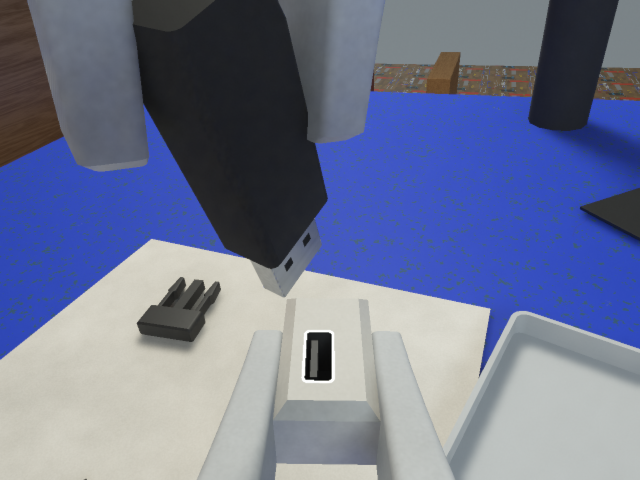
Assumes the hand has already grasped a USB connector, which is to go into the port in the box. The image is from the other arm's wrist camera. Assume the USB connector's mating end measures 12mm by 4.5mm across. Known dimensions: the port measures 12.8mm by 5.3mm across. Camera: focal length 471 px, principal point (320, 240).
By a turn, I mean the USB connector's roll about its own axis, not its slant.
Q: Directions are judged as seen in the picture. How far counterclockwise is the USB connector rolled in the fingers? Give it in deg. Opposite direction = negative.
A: 28
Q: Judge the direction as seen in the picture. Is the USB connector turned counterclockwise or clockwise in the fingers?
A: Counterclockwise
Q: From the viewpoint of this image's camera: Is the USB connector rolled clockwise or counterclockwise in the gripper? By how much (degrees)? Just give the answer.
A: Counterclockwise, 28°
